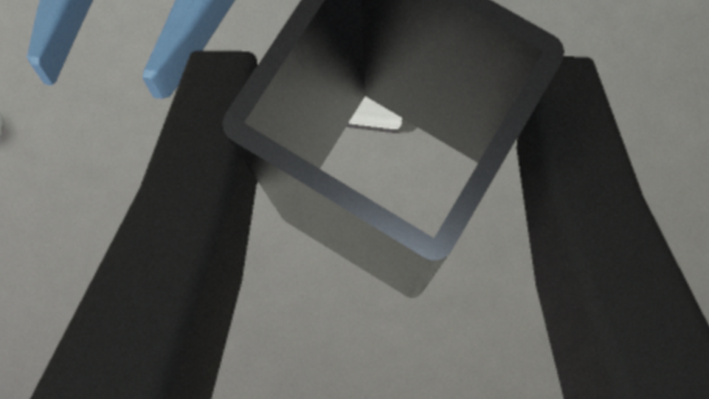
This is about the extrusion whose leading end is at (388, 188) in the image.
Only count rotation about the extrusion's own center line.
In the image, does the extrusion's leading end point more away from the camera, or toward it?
away
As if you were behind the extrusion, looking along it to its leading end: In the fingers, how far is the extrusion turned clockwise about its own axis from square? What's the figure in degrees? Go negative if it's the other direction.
+30.3
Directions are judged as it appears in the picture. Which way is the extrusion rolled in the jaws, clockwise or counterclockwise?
clockwise
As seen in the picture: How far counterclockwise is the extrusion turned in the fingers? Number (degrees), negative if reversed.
-30.3
